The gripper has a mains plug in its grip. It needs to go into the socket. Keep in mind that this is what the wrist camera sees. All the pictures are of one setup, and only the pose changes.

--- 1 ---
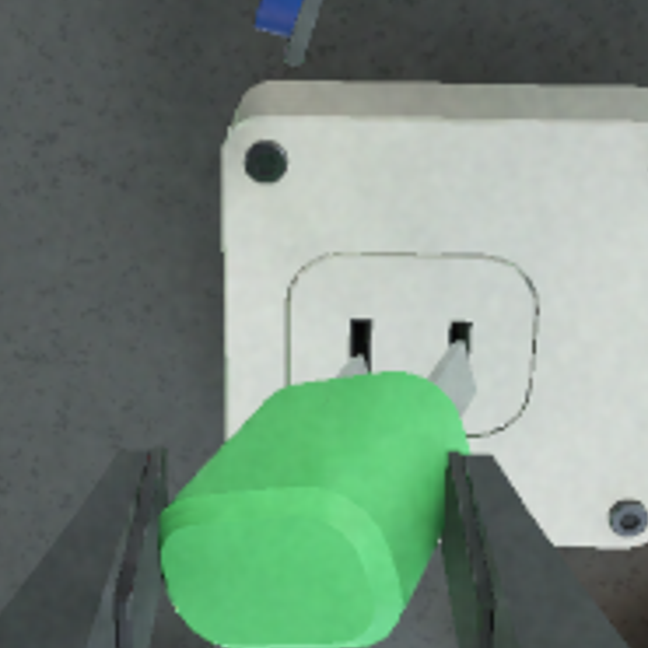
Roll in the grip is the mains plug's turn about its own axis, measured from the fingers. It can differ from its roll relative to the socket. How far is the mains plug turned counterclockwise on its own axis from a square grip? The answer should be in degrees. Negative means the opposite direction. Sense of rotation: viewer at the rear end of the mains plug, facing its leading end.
18.5
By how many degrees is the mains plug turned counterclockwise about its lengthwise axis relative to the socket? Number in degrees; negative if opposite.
18.4

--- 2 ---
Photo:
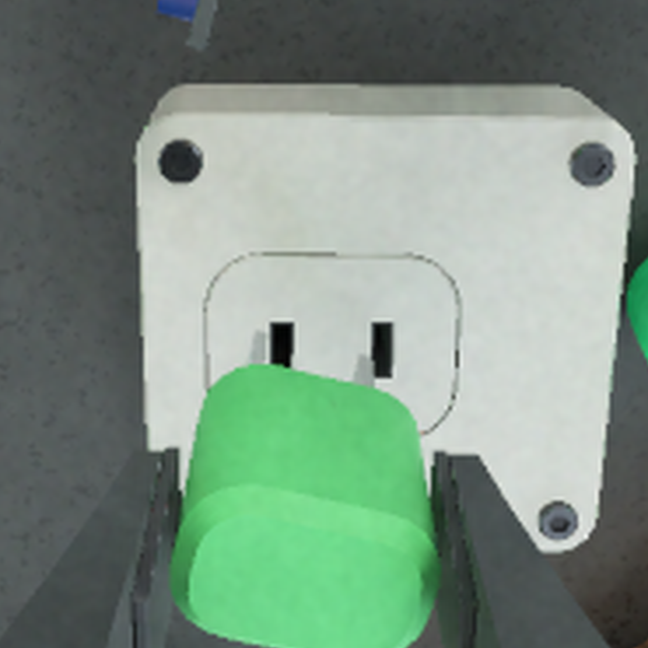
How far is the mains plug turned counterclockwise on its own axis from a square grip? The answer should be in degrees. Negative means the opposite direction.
-13.6
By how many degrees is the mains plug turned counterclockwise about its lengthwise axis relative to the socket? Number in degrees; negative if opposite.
-13.6
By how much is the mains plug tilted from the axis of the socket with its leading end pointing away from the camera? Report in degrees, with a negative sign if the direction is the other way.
-2.3

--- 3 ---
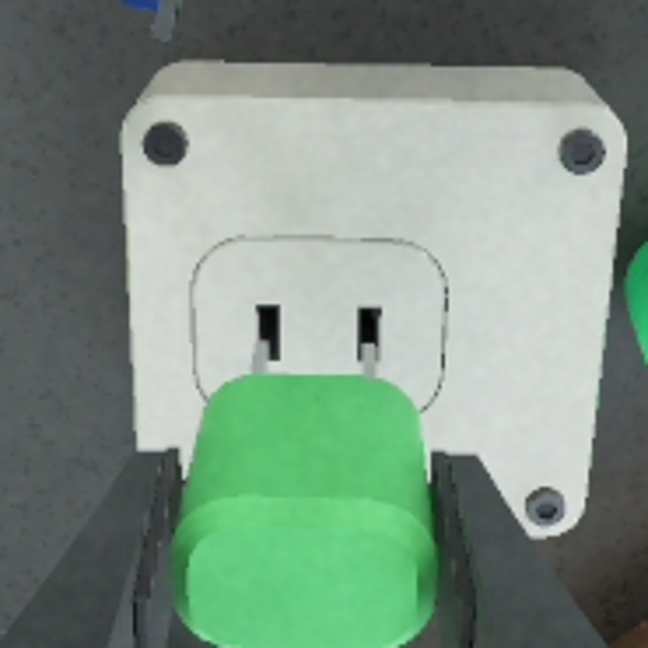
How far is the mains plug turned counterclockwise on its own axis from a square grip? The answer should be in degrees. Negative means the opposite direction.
0.0
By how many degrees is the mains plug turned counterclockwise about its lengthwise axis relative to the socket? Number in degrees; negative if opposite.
0.0
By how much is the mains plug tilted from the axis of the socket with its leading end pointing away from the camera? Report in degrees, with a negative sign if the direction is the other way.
-0.1

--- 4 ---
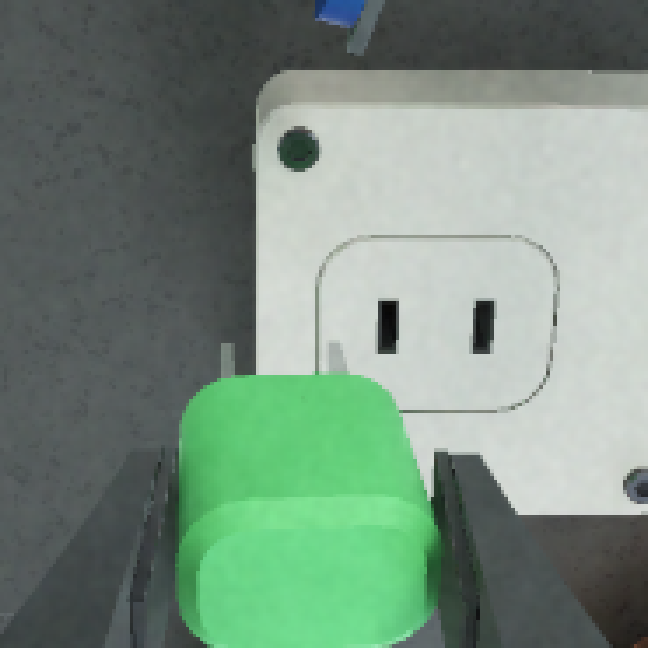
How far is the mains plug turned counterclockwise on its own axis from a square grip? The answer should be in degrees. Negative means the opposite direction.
0.0
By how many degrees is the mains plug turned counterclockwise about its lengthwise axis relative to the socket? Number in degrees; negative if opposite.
0.0
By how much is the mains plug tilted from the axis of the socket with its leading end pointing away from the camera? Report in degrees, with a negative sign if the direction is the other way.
-0.6

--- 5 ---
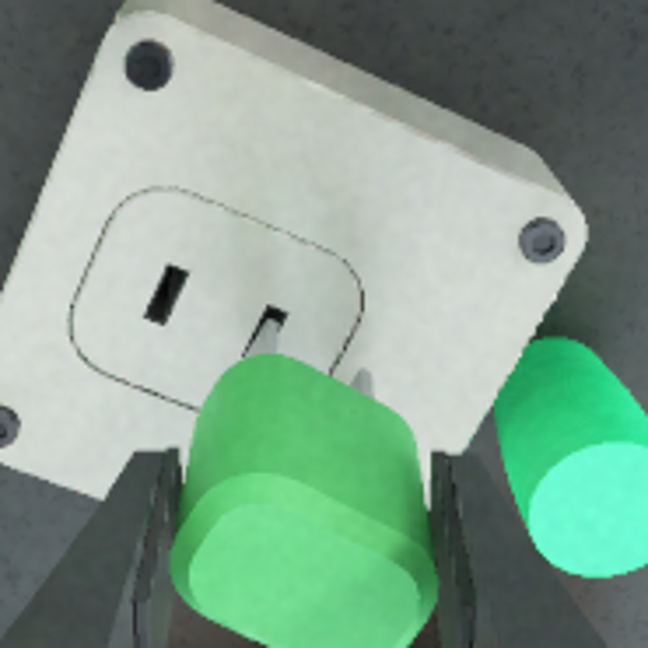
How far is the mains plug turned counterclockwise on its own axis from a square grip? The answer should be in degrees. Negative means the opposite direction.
-29.4
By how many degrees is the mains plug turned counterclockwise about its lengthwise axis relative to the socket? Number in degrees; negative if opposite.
-4.8
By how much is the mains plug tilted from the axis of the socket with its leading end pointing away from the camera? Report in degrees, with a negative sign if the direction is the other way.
1.1

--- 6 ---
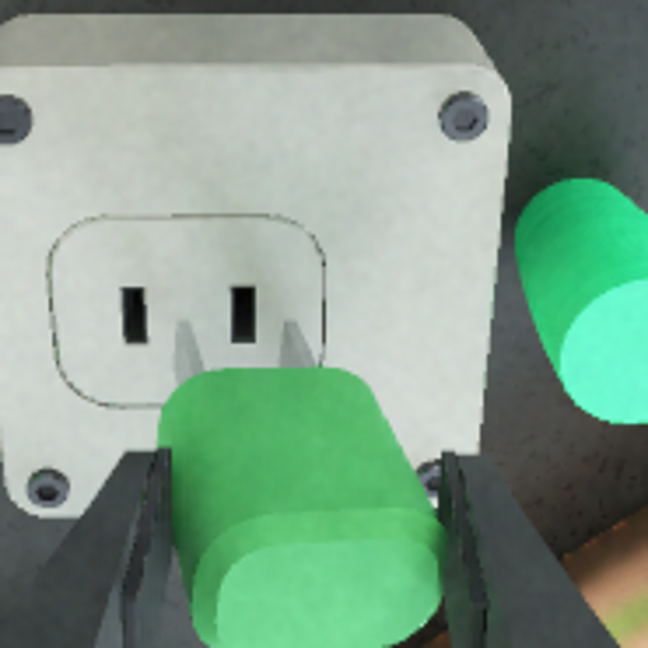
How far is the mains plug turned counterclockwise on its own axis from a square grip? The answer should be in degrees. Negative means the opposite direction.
-6.8
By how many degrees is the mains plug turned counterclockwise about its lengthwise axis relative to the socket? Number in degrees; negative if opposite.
-6.6
